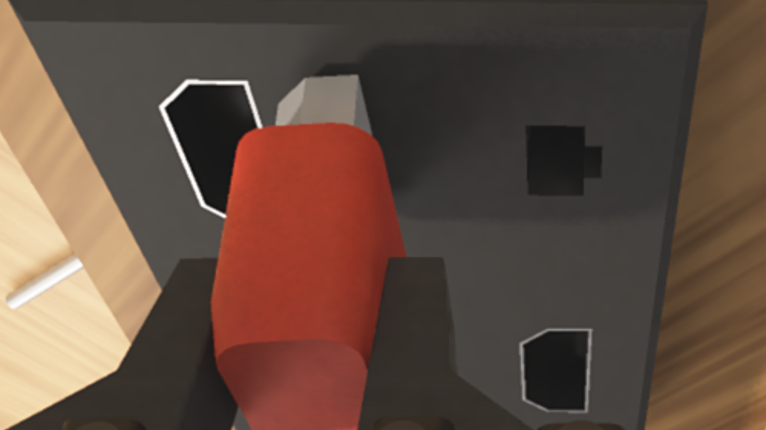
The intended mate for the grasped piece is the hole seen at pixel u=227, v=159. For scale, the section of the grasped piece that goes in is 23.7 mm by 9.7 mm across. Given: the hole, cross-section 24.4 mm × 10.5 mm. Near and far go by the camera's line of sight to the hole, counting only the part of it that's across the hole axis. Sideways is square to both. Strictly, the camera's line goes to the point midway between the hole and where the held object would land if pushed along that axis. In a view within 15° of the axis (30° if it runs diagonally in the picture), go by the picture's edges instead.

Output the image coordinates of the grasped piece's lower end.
(336, 151)

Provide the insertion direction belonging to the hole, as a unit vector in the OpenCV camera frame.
[0.00, -0.81, 0.58]

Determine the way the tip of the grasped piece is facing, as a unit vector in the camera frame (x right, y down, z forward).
[-0.07, -0.82, 0.57]

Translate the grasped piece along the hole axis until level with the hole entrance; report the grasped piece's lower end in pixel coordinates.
(338, 140)

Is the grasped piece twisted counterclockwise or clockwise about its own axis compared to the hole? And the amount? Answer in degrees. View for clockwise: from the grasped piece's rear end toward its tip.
1 degree counterclockwise

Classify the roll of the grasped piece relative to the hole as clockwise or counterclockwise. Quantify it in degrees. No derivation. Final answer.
1 degree counterclockwise

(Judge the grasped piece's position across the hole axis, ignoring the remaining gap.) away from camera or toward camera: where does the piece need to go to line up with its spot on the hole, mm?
away from camera, 8.5 mm

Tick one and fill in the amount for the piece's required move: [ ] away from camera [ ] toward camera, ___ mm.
Away from camera, 8.5 mm

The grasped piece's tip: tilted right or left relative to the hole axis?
left

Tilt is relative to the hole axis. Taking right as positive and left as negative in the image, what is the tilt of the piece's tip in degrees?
-4°
